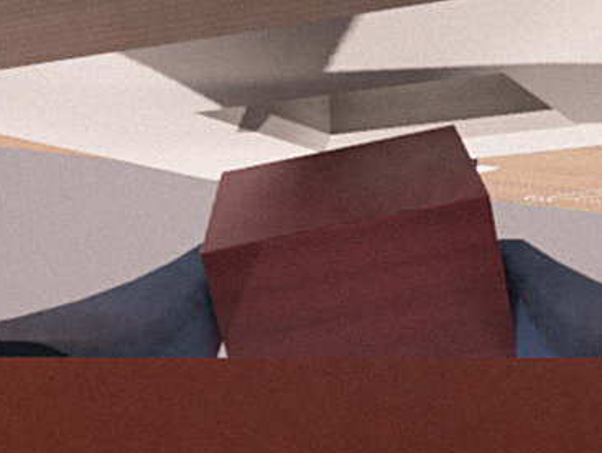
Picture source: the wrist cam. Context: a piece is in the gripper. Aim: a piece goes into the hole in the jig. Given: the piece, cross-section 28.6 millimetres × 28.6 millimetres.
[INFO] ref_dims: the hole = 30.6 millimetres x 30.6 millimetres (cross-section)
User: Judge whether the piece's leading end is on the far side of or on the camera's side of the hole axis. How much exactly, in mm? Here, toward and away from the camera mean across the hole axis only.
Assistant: 8.8 mm to the camera's side
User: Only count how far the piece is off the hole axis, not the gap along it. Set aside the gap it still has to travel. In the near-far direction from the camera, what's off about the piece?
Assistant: It's too near the camera.
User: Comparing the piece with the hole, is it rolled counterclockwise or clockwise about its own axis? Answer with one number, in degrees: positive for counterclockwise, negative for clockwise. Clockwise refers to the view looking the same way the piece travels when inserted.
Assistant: -22
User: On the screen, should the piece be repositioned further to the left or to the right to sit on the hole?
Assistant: It should be repositioned further to the right.
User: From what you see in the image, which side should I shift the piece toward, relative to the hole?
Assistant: The right
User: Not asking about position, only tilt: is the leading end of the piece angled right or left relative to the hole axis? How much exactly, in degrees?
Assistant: 9 deg left
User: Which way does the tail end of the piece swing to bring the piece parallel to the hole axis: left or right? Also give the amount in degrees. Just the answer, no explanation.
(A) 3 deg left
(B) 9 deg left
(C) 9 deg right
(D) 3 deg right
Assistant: B
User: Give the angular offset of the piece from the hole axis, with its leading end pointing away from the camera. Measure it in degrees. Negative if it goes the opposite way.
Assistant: -24
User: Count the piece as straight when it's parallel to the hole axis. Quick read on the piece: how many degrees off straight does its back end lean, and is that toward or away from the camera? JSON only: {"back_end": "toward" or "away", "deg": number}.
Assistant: {"back_end": "away", "deg": 24}
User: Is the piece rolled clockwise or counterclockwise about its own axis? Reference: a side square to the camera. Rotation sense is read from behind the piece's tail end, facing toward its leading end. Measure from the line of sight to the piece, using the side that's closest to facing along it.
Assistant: counterclockwise
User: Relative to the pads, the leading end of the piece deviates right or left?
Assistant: left
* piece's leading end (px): (340, 181)
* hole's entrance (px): (398, 119)
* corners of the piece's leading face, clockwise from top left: (220, 171), (454, 123), (489, 193), (199, 252)
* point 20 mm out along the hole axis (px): (407, 292)
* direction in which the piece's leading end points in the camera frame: [-0.19, -0.93, -0.30]
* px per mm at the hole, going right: 8.6
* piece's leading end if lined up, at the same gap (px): (402, 188)
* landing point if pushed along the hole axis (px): (337, 107)
